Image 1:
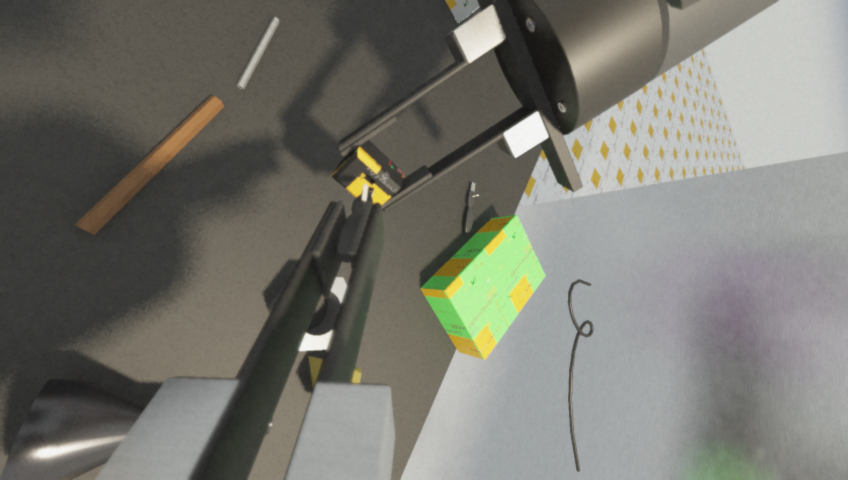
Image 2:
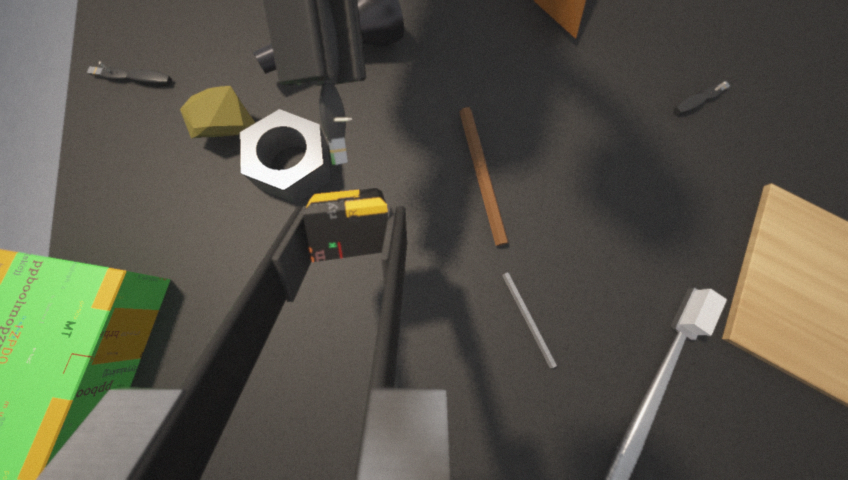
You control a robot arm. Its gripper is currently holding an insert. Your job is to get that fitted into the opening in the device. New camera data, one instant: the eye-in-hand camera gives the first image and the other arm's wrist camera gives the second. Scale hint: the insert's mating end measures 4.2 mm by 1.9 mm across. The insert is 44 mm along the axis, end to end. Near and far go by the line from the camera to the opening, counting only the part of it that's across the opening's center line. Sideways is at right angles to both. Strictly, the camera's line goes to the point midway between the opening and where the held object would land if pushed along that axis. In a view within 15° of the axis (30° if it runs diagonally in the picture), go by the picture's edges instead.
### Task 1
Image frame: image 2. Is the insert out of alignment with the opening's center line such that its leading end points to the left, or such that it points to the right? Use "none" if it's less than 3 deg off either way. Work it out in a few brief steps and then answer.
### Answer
Leading end at (340, 163)
20 mm back along its center line: (329, 91)
If it were straight, that would be at (329, 91)
The difference has a component of 0.0 px to the right
At about 3.69 px/mm, that's 0.0 / 3.69 = 0.0 mm
Its rear end leans asin(0.0 / 20) = 0° that way
Answer: none
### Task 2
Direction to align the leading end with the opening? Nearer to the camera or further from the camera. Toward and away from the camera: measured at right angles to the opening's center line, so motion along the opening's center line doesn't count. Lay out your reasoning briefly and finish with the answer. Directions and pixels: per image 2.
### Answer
Image 2: leading end at (340, 163), opening at (345, 198)
Image 1: leading end at (369, 188), opening at (369, 179)
Let g be the gap along the axis, d the offset away from image 2's camera, and s the offset to the right in image 2
s ≈ -0.2 mm
In image 2 it looks 10.5 mm out along the axis: 0.97 g + 0.23 d = 10.5
In image 1 it looks 3.2 mm out along the axis: 0.48 g + 0.83 d - 0.29 s = 3.2
Solving: g = 11.5 mm, d = -2.9 mm
Answer: Further
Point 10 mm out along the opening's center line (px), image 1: (365, 190)
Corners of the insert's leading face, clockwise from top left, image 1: (364, 185), (374, 187), (373, 191), (363, 189)
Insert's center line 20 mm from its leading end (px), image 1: (359, 214)
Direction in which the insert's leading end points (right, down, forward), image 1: [0.04, -0.57, 0.82]
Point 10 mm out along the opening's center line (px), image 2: (341, 166)
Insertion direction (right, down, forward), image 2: [0.06, 0.94, 0.34]
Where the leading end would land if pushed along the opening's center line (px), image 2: (345, 200)
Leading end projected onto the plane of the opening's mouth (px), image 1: (373, 176)
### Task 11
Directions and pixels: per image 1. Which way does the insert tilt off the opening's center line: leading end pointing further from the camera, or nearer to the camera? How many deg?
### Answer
0 deg
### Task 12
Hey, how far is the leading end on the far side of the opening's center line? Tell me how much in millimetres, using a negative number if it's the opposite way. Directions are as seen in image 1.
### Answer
-2.6
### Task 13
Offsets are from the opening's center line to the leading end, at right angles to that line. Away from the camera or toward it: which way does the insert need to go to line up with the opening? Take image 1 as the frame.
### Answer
away
